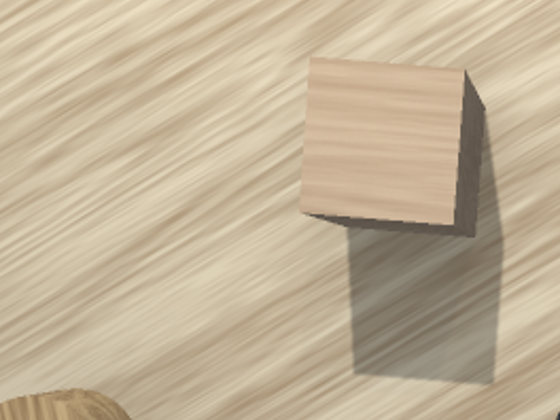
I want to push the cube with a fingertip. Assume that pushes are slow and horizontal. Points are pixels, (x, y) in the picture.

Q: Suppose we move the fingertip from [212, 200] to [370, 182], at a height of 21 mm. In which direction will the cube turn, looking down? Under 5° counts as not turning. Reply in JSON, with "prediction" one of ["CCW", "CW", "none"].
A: {"prediction": "CCW"}
